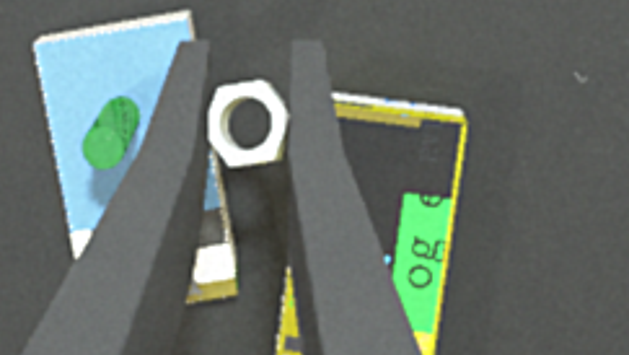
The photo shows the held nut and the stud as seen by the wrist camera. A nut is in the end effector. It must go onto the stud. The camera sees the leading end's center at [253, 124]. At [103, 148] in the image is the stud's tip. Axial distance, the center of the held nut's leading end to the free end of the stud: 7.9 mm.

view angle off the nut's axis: 11 deg
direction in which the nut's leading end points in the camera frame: [0.16, 0.20, 0.97]
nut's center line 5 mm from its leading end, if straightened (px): [252, 134]
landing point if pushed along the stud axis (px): [255, 110]
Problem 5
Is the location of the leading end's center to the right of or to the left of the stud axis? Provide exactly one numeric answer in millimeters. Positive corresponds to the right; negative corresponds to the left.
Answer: 20.4
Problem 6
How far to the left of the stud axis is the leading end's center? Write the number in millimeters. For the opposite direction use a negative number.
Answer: -20.4
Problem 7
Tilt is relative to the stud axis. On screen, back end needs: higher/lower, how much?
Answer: Lower, 16°
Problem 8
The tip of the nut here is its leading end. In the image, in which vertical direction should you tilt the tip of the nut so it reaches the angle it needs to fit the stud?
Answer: Up
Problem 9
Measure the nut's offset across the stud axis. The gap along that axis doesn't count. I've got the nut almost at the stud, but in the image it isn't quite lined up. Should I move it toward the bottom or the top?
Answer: bottom
